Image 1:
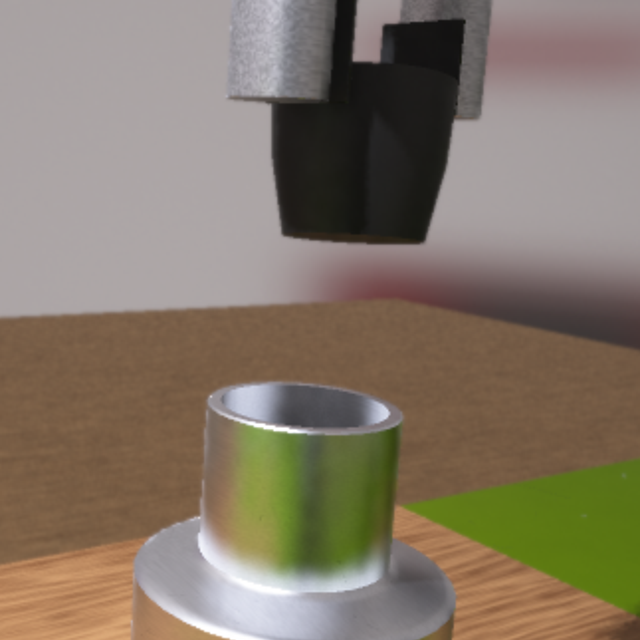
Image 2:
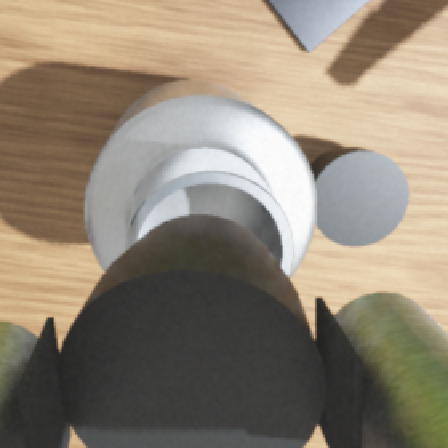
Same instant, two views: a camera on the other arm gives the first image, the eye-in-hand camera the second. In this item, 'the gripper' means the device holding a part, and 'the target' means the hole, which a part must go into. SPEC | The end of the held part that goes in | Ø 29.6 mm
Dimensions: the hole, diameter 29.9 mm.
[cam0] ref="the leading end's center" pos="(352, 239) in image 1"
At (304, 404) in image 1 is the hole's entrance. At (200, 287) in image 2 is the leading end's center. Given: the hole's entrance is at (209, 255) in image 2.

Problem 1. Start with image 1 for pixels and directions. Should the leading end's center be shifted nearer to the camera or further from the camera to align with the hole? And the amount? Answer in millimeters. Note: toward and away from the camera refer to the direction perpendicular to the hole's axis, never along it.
0 mm
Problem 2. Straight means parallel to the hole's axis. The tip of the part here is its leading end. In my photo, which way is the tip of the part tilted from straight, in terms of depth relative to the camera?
Toward the camera
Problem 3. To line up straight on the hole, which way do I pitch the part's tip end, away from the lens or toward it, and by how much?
Away from the lens, 8°
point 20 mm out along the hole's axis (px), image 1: (312, 293)
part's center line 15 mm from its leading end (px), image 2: (194, 338)
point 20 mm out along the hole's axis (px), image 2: (217, 292)
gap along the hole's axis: 30 mm
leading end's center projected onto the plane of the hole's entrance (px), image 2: (192, 231)
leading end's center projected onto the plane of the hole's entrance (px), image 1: (338, 408)
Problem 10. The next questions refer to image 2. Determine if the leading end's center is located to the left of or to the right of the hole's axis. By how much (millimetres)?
left, 3 mm
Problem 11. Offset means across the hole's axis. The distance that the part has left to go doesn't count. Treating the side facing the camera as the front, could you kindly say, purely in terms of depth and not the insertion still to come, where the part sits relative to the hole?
In front of it
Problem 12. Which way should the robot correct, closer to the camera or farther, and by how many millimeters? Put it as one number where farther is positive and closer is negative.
+6 mm
